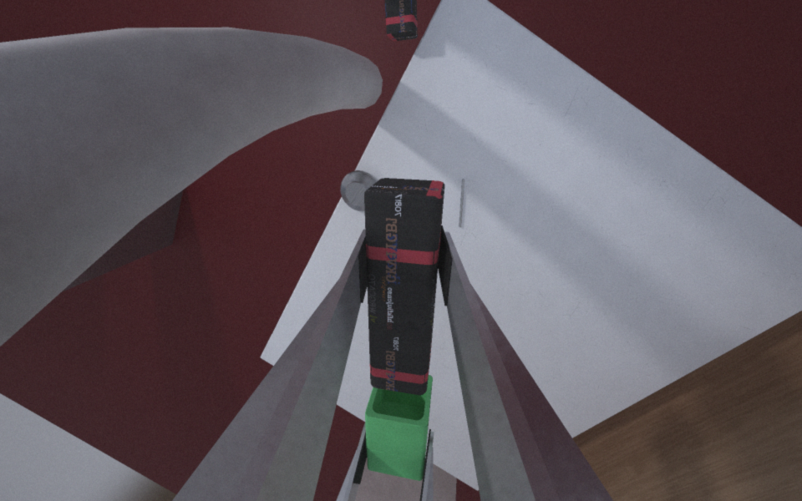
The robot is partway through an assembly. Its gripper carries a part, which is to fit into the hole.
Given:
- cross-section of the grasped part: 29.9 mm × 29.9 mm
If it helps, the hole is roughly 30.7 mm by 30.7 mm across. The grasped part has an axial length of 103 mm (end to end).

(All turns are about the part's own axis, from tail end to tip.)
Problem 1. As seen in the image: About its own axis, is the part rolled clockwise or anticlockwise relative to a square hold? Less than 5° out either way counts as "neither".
clockwise

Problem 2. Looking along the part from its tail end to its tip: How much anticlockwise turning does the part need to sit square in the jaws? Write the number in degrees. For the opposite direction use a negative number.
8

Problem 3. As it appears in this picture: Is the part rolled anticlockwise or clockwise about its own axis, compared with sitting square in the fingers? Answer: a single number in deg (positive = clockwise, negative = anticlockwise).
8

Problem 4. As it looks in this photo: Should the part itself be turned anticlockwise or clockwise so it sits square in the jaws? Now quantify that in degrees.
8° anticlockwise
